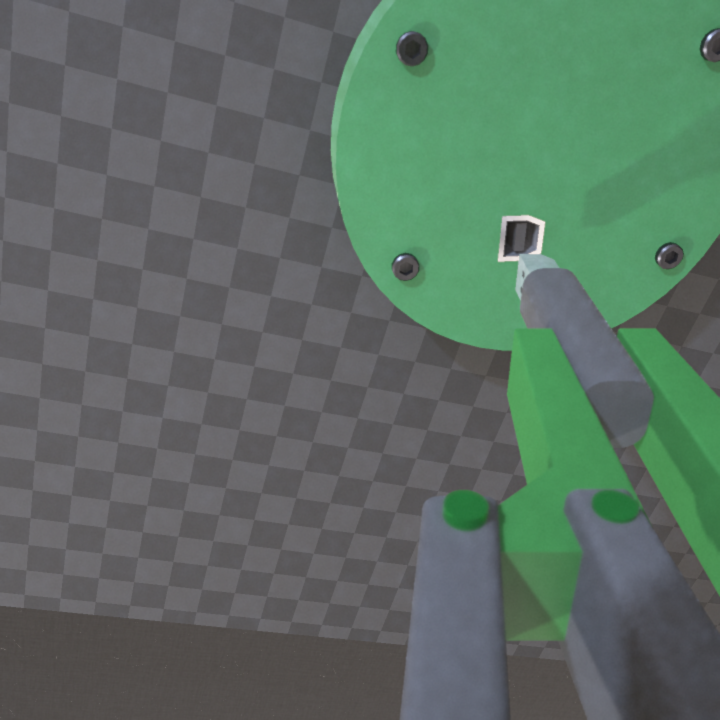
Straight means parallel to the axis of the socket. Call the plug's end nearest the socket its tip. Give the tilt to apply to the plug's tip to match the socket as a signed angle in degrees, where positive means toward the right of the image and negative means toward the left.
-6°
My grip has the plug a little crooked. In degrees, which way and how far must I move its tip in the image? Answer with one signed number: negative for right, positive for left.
6°
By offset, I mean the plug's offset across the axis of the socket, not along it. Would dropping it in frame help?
No
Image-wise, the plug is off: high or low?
Low
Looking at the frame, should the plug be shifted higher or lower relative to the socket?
Higher
